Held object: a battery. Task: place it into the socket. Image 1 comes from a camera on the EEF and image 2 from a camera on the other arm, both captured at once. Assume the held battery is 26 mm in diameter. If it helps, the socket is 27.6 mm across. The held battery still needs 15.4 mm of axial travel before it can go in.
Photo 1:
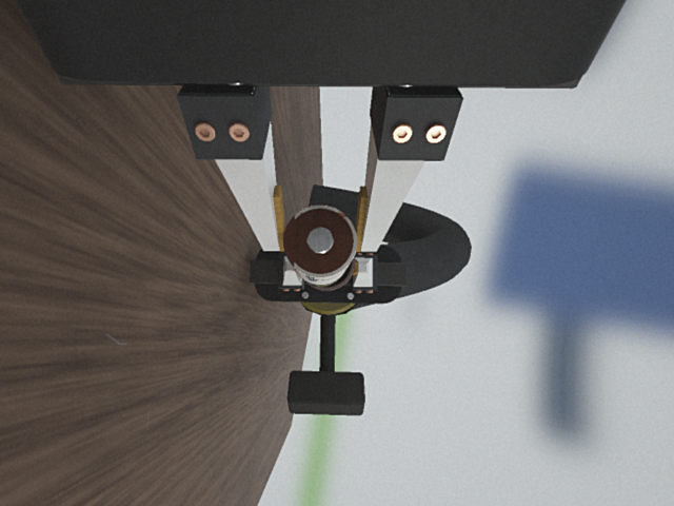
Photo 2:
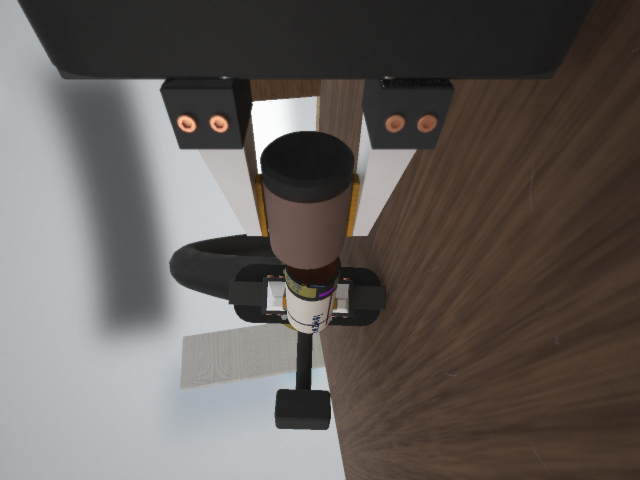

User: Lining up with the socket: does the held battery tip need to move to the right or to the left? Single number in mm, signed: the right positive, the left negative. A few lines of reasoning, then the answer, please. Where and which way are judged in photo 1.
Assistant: Leading end at (320, 259), socket at (326, 261)
Gap along the axis ≈ 15.4 mm
Pushed straight in, it lands at (321, 262)
Its miss has a component of 4.9 px to the left
Scale that way ≈ 1.86 px/mm
Offset = 4.9 / 1.86 = 2.6 mm
Final answer: 2.6
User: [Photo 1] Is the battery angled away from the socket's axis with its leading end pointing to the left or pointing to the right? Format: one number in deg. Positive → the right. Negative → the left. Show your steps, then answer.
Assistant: Leading end at (320, 259)
50 mm back along its center line: (320, 240)
If it were straight, that would be at (315, 247)
The difference has a component of 4.3 px to the right
At about 2.87 px/mm, that's 4.3 / 2.87 = 1.5 mm
Its rear end leans asin(1.5 / 50) = 2° that way, so its leading end points to the left
Final answer: -2
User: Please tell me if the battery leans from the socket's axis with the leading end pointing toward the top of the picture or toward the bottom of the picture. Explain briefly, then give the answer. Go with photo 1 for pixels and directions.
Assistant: Leading end at (320, 259)
50 mm back along its center line: (320, 240)
If it were straight, that would be at (315, 247)
The difference has a component of 6.5 px toward the top of the picture
At about 2.85 px/mm, that's 6.5 / 2.85 = 2.3 mm
Its rear end leans asin(2.3 / 50) = 3° that way, so its leading end points toward the bottom of the picture
Final answer: down
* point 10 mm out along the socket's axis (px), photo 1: (326, 259)
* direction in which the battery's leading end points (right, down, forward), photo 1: [-0.01, 0.16, 0.99]
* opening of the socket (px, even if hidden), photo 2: (307, 240)
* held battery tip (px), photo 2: (312, 263)
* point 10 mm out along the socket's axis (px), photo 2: (307, 254)
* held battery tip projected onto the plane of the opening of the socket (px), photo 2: (313, 241)
